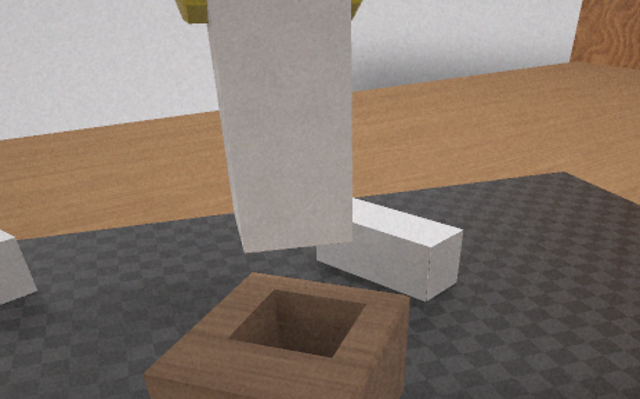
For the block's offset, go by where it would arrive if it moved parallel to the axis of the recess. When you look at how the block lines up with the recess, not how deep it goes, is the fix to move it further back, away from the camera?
Yes

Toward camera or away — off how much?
3.9 mm toward the camera.

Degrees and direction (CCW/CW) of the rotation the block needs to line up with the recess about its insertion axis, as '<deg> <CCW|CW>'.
33 CW

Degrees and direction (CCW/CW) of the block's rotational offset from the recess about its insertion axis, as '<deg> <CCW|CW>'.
33 CCW

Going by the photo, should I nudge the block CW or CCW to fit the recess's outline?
Nudge it 33° CW.

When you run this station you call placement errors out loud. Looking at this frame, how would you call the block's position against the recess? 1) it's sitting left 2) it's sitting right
1

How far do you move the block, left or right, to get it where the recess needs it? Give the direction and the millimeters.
0.6 mm right
